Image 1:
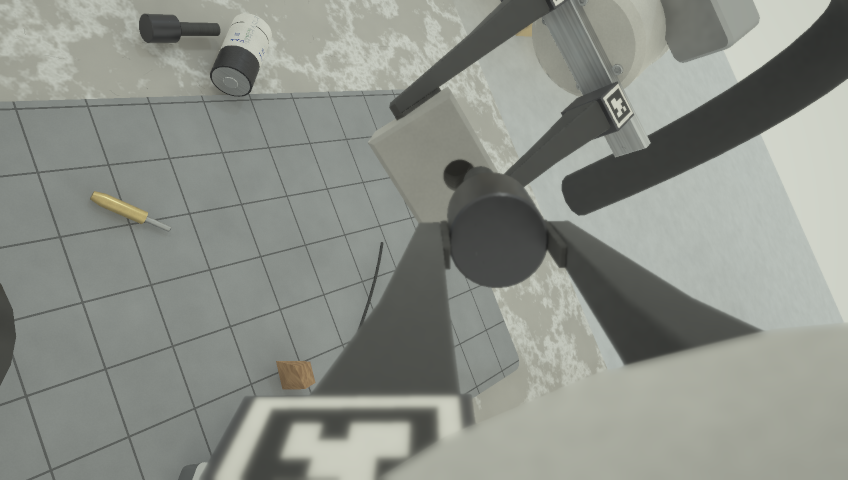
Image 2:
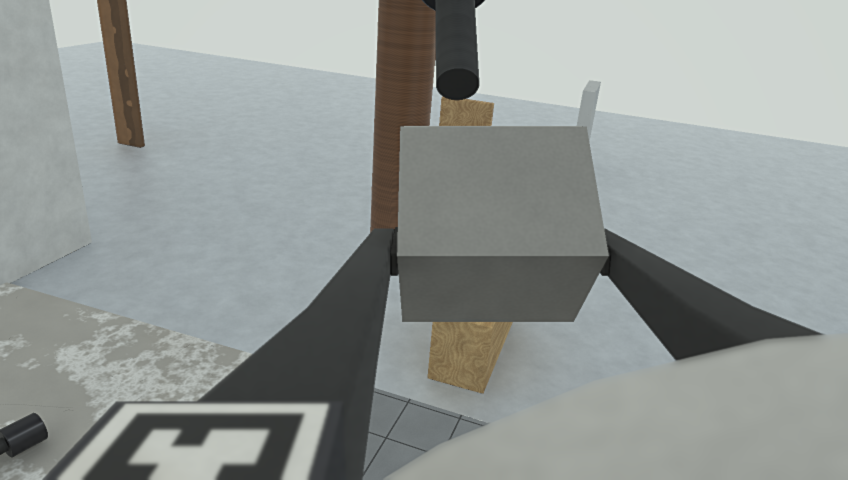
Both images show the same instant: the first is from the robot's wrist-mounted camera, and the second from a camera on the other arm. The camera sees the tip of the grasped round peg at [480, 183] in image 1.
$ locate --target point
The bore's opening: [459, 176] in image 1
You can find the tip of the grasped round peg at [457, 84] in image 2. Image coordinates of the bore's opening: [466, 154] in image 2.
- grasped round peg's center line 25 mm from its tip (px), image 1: [486, 202]
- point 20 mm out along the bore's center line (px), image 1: [463, 188]
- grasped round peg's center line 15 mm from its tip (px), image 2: [456, 40]
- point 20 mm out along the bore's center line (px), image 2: [464, 88]
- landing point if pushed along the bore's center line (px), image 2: [459, 140]
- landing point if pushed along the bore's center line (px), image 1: [476, 173]
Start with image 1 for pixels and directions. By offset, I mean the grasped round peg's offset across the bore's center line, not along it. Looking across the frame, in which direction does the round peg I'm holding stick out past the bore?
To the right.
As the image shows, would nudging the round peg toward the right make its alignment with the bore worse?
Yes
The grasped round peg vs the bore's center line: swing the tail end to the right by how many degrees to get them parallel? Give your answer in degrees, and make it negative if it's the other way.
1
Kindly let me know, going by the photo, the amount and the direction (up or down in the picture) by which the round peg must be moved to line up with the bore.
Down, 1.0 mm
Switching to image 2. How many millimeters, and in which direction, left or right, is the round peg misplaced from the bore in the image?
1.5 mm, left
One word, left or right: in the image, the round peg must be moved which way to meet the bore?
right
